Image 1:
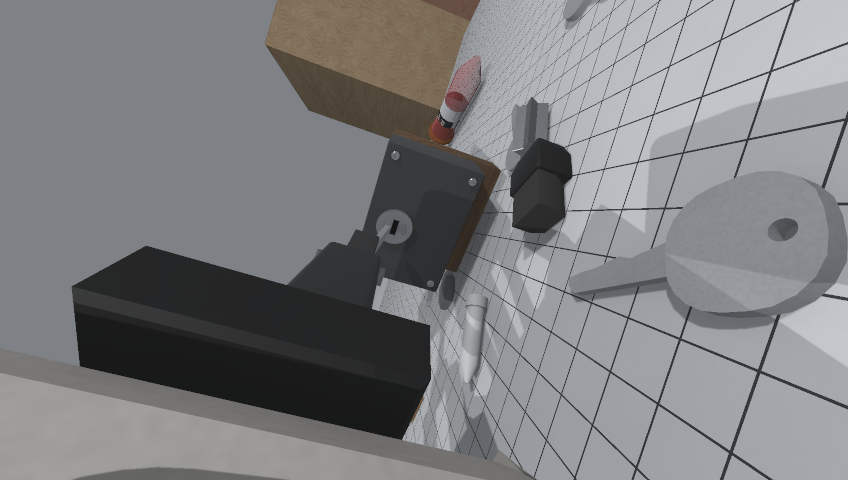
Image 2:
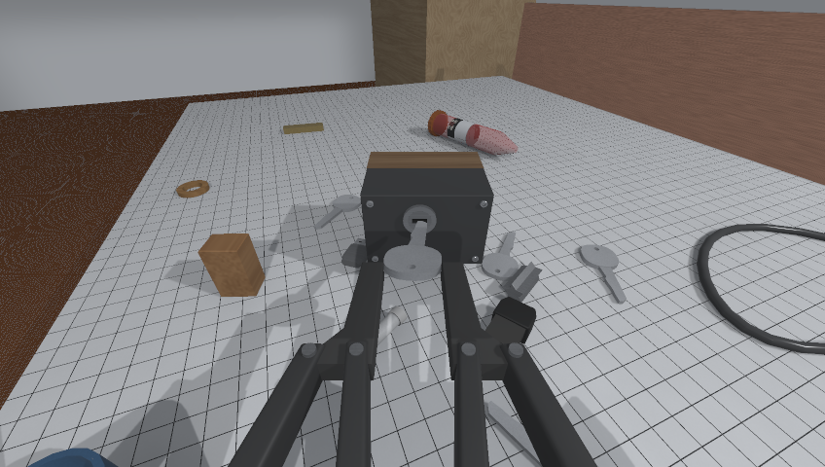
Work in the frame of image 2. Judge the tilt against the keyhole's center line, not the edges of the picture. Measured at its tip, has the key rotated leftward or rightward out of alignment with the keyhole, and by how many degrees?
Rightward, 5°
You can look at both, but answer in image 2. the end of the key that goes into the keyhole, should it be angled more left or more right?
left
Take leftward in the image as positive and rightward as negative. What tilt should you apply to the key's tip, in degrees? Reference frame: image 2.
5°
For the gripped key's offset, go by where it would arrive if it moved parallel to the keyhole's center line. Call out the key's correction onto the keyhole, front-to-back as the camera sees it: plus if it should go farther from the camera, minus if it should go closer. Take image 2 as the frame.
+3 mm
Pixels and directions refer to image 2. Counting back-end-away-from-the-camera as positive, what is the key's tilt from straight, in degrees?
-13 degrees
